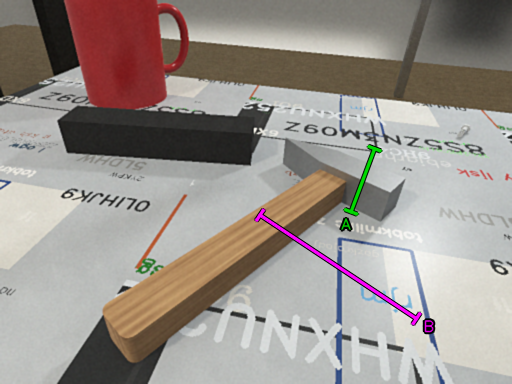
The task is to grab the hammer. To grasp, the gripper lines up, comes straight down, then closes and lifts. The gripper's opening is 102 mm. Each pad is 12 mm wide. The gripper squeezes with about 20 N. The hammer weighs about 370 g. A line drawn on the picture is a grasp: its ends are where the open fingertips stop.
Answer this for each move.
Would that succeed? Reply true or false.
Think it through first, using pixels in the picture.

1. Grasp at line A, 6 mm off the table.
Open fingertips: (351, 211) and (374, 148)
Way in: clear.
The fingers overlap it by 18 mm from their tips.
Width at the pads: 24 mm
Once gripped, the pads press on it head-on.
Weight: about 370 g
Center of mass: (336, 183), 17 mm horizontally from the middle of where it's gripped
The pads can hold that.
Answer: true
